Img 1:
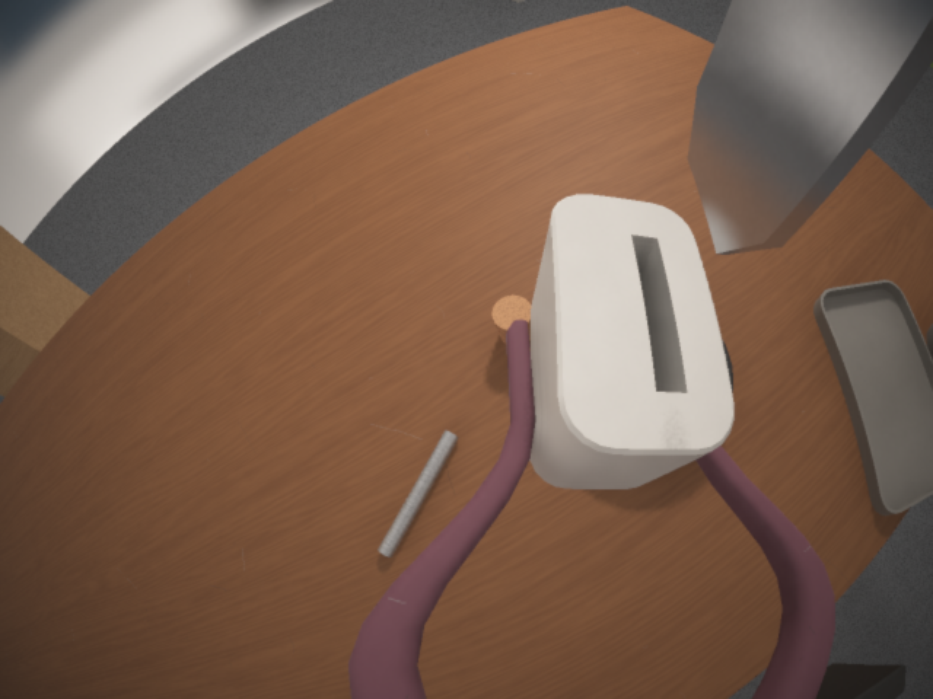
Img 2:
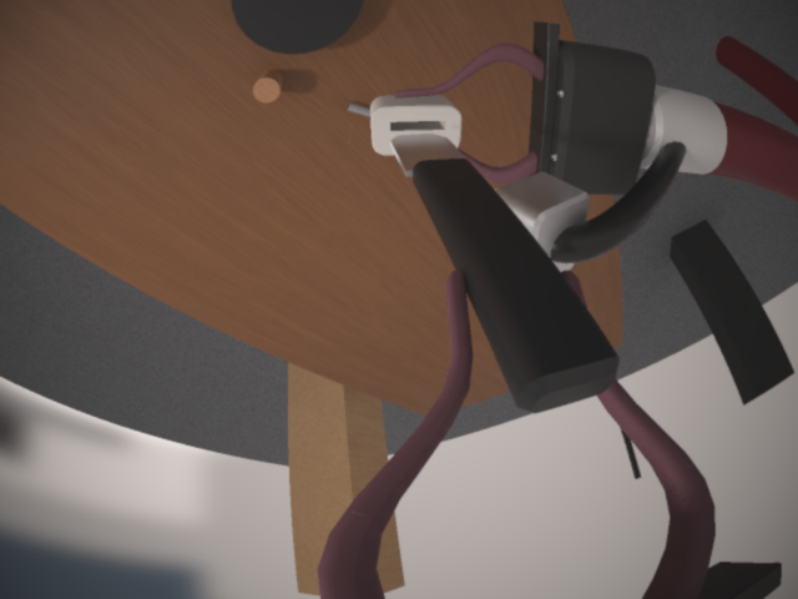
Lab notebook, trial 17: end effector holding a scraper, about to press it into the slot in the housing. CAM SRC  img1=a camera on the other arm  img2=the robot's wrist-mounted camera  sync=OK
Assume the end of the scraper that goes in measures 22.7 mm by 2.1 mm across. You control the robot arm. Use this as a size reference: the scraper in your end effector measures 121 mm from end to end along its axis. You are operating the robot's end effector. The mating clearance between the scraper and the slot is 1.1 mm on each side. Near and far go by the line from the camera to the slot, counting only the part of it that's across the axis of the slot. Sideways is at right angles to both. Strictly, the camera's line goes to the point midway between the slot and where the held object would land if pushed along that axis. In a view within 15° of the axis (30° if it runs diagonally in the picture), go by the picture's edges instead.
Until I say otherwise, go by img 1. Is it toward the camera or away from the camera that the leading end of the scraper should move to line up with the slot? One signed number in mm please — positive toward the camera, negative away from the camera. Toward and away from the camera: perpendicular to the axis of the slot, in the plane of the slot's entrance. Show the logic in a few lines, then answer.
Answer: Img 1: tip at x=705, y=202, slot at x=658, y=305
Img 2: tip at x=414, y=135, slot at x=418, y=125
Let g be the gap along the axis, d the offset away from img 1's camera, and s the offset to the right in img 1
s ≈ -1.6 mm
In img 1 it looks 12.9 mm out along the axis: 0.66 g + 0.75 d + 0.02 s = 12.9
In img 2 it looks 3.1 mm out along the axis: 0.31 g - 0.82 d - 0.48 s = 3.1
Solving: g = 16.0 mm, d = 3.2 mm
=> +3.2

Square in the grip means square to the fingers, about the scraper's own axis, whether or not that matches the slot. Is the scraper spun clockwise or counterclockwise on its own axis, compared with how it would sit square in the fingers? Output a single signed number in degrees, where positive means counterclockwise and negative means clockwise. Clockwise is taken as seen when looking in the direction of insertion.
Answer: 0

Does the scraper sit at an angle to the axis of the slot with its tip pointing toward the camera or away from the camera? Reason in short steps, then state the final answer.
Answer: If it were straight, the scraper would be seen about 56° from end-on
It's seen about 52° from end-on
Its back end leans 56 - 52 = 4° toward the camera, so its tip points away from the camera
=> Away

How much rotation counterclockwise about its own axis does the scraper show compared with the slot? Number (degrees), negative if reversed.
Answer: 0

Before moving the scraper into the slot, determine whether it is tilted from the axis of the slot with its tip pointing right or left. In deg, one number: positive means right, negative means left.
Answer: -3

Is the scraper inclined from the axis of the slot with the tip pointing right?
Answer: No

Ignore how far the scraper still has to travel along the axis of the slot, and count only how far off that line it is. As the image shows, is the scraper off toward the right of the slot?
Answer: No

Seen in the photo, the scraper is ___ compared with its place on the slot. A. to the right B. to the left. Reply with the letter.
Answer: B
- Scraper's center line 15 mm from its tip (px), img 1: x=767, y=99
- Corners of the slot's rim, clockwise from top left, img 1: x=631, y=234, x=657, y=238, x=687, y=393, x=656, y=391
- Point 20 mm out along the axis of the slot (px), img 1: x=725, y=197
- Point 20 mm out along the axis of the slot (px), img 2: x=424, y=139
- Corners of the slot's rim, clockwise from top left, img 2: x=390, y=122, x=445, y=121, x=445, y=130, x=390, y=131
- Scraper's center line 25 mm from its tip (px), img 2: x=430, y=156
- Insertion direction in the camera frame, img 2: [-0.08, -0.69, 0.72]
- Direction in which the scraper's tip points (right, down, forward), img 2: [-0.18, -0.68, 0.71]
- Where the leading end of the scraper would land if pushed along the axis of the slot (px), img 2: x=410, y=124
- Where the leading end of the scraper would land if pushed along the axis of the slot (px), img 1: x=658, y=284
